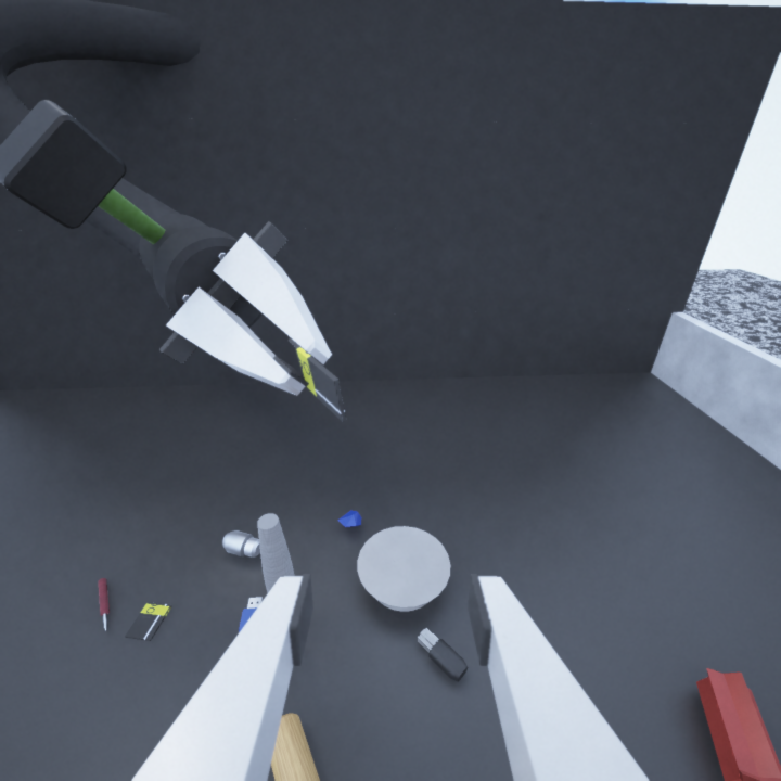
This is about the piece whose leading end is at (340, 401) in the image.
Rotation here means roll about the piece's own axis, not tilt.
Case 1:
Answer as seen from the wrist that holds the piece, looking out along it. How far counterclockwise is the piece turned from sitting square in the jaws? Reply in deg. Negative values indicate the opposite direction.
30
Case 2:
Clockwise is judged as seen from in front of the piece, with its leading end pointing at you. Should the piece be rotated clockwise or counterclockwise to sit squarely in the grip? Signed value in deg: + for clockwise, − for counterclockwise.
-30
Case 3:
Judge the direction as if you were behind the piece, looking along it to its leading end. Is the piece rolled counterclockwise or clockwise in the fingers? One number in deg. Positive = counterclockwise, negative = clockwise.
30
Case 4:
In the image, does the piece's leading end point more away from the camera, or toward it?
toward
